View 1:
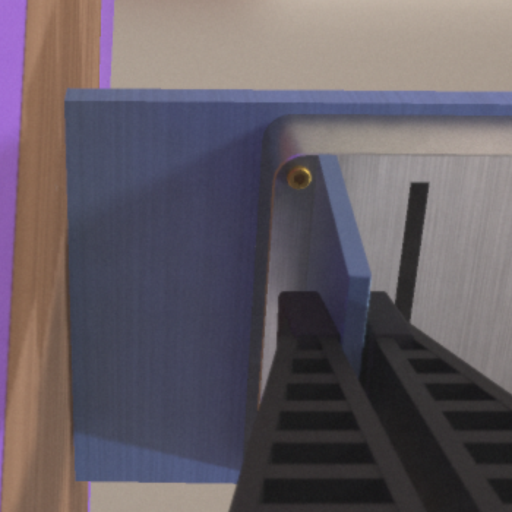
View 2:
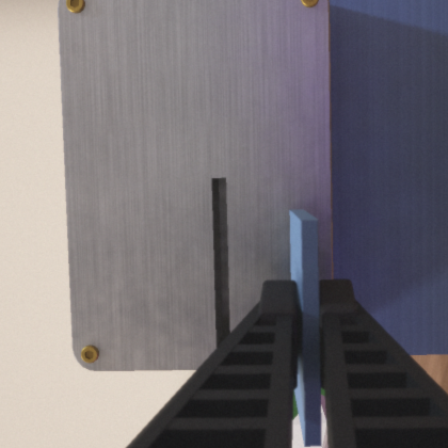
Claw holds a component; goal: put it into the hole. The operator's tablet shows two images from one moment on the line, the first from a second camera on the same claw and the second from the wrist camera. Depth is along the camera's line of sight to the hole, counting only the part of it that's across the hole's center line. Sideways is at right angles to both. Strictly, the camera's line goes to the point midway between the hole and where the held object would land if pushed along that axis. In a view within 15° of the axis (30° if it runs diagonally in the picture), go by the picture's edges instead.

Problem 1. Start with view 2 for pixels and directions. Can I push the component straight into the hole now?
No. Swing the component's rear end 3° left, pivoting on its leading end. Move the component 22 mm left and 9 mm up in the image. Then guide it straight in.
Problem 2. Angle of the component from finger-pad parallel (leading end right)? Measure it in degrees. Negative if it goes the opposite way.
-4
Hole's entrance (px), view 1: (407, 279)
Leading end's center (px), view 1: (317, 254)
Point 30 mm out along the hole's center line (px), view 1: (441, 355)
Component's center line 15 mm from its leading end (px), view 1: (325, 291)
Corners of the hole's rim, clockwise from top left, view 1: (410, 182), (429, 182), (403, 368), (386, 368)
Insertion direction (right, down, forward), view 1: [0.02, -0.41, 0.91]
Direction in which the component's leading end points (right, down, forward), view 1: [0.07, -0.43, 0.90]
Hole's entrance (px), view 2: (221, 263)
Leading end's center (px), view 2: (298, 296)
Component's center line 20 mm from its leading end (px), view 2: (302, 309)
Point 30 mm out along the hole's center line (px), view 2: (209, 280)
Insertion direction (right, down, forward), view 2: [0.02, -0.08, 1.00]
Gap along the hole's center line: 5 mm
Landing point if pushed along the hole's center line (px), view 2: (297, 293)
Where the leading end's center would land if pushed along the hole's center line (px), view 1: (314, 243)
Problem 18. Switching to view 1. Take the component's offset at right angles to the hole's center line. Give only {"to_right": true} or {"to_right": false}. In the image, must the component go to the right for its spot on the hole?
{"to_right": true}
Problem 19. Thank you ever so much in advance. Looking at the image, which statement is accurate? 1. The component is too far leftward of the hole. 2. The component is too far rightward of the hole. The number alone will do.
1
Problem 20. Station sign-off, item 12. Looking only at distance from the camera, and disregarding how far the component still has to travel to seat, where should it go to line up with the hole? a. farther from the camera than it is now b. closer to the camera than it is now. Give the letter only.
a
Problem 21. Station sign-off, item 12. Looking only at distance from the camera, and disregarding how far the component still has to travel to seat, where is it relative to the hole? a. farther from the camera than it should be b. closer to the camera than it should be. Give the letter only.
b
